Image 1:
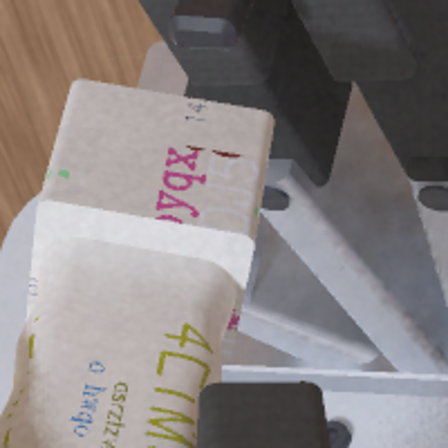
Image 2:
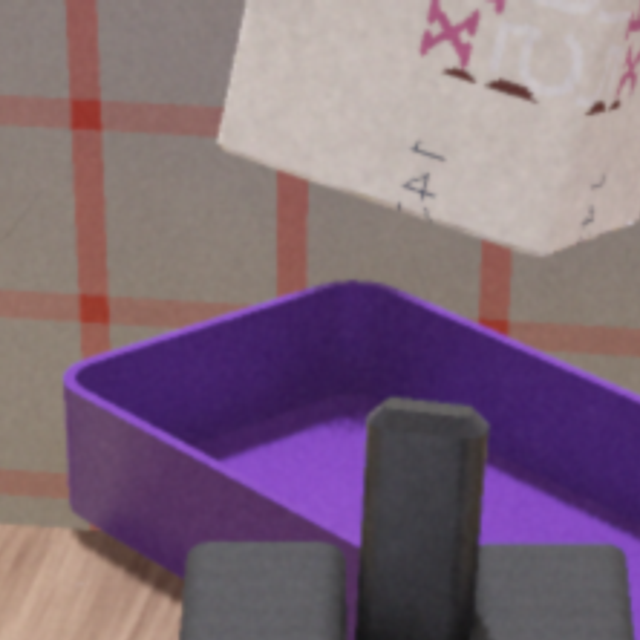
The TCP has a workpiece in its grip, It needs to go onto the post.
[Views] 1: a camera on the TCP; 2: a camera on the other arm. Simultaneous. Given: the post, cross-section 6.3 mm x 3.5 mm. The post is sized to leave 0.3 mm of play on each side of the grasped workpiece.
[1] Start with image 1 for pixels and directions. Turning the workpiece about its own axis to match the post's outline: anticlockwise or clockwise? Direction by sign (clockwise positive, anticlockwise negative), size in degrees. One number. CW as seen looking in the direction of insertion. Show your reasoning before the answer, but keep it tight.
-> Across its leading end, its midline runs from (64, 143) to (263, 178)
Matched to the post, that would run from (65, 162) to (264, 159)
So it's rolled about 13° clockwise
So: -13

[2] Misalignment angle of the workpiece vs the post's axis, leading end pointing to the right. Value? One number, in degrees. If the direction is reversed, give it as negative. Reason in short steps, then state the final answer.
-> Leading end at (163, 160)
30 mm back along its center line: (110, 403)
If it were straight, that would be at (52, 414)
The difference has a component of 48.4 px to the right
At about 12.85 px/mm, that's 48.4 / 12.85 = 3.8 mm
Its rear end leans asin(3.8 / 30) = 7° that way, so its leading end points to the left
So: -7

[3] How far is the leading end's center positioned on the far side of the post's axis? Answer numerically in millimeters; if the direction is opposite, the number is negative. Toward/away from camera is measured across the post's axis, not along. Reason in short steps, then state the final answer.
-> Image 1: leading end at (163, 160), post at (199, 39)
Image 2: leading end at (432, 186), post at (428, 407)
Let g be the gap along the axis, d the offset away from image 1's camera, and s the offset to the right in image 1
s ≈ 1.5 mm
In image 1 it looks 10.6 mm out along the axis: 0.67 g + 0.74 d = 10.6
In image 2 it looks 10.7 mm out along the axis: 0.95 g - 0.27 d - 0.18 s = 10.7
Solving: g = 12.4 mm, d = 3.1 mm
So: +3.1

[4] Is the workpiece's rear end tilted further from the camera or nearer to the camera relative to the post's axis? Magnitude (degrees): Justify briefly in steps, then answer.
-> If it were straight, the workpiece would be seen about 46° from end-on
It's seen about 39° from end-on
Its rear end leans 46 - 39 = 7° nearer to the camera, so its leading end points further from the camera
So: nearer, 7°
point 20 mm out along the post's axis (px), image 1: (132, 189)
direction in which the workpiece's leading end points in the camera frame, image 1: [0.17, -0.73, 0.66]
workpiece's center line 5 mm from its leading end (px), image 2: (457, 85)
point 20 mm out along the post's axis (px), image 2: (454, 18)
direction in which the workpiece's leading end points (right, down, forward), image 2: [-0.23, 0.89, 0.39]
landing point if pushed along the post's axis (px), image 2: (417, 427)
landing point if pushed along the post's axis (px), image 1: (203, 69)

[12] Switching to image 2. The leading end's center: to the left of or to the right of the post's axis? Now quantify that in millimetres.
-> left, 0.5 mm
